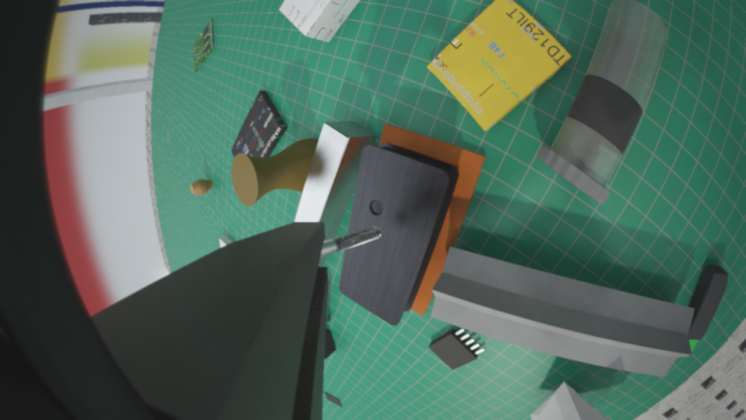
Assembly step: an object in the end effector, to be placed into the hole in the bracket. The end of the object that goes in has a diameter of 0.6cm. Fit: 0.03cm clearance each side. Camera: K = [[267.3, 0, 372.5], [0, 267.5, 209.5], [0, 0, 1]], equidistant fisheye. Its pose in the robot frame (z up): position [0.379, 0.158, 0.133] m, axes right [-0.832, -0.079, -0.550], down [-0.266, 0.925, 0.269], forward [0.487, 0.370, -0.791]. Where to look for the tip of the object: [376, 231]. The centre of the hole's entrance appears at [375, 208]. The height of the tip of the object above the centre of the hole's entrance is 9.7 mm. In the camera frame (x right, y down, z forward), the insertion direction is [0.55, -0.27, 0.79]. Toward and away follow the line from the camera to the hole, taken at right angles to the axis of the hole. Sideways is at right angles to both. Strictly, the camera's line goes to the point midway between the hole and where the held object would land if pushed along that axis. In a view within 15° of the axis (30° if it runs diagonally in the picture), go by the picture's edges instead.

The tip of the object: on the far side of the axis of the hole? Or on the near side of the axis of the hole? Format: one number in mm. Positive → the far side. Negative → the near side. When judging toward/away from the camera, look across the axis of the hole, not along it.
-1.6
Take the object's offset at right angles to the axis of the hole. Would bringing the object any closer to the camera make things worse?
Yes
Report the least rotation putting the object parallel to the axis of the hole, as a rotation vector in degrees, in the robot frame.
[2, -17, 0]
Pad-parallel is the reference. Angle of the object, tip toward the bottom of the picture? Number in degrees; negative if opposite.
-2
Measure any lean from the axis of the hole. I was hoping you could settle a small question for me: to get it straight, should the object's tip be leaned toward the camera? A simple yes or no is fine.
No
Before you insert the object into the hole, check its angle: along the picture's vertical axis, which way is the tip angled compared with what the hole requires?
Down
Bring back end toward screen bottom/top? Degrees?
Toward screen bottom, 10°
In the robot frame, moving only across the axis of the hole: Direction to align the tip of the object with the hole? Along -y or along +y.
-y
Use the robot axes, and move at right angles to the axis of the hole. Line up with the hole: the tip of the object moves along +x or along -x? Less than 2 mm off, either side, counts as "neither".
+x
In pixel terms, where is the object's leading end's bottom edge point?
[379, 237]
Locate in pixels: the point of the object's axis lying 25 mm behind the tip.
[328, 247]
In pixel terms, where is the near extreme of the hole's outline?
[380, 205]
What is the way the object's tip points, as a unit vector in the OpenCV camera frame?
[0.77, -0.21, 0.60]
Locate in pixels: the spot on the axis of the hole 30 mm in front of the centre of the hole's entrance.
[334, 228]
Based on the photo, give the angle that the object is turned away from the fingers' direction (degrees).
51°
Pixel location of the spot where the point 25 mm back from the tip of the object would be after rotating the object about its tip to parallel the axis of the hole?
[341, 253]
